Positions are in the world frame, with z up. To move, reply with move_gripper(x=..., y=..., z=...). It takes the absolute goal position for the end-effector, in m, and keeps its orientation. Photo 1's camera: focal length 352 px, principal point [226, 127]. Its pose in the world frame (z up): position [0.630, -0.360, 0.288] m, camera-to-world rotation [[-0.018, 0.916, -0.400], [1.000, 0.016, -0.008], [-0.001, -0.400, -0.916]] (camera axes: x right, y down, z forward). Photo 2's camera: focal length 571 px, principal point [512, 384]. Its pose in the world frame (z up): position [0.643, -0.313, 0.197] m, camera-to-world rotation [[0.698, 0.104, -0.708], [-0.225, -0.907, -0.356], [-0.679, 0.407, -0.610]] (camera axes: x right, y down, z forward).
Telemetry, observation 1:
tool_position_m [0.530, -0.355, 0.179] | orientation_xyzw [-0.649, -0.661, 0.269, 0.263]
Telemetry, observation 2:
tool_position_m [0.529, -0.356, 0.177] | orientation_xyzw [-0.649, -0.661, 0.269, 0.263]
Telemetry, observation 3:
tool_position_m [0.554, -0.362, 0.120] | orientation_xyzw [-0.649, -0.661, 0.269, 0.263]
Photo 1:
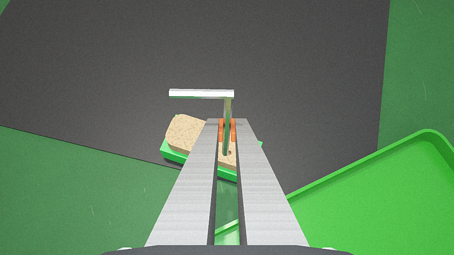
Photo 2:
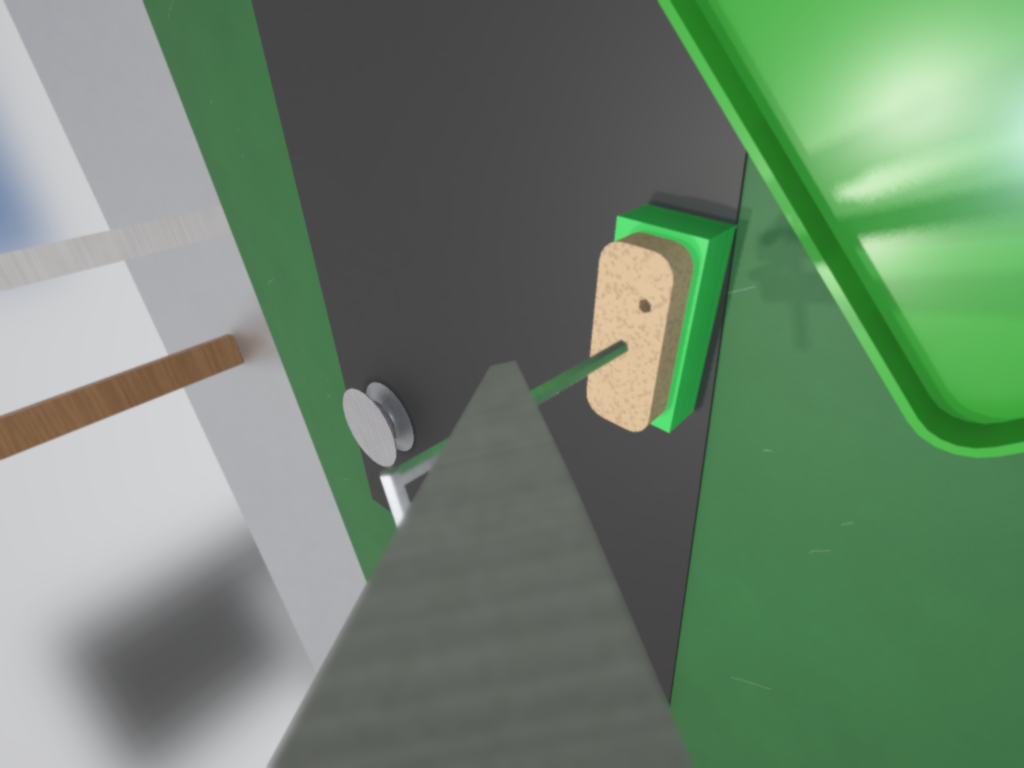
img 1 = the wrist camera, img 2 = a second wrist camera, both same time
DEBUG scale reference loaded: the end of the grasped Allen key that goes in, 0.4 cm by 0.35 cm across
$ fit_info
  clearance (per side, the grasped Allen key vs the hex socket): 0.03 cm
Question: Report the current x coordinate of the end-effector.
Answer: 0.554 m

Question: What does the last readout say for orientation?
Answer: [-0.649, -0.661, 0.269, 0.263]

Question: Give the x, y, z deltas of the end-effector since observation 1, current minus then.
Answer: [0.024, -0.007, -0.059]

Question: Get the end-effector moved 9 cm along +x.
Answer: move_gripper(x=0.644, y=-0.362, z=0.120)

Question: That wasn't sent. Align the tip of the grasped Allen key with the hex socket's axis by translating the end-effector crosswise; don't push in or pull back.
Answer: move_gripper(x=0.544, y=-0.360, z=0.120)
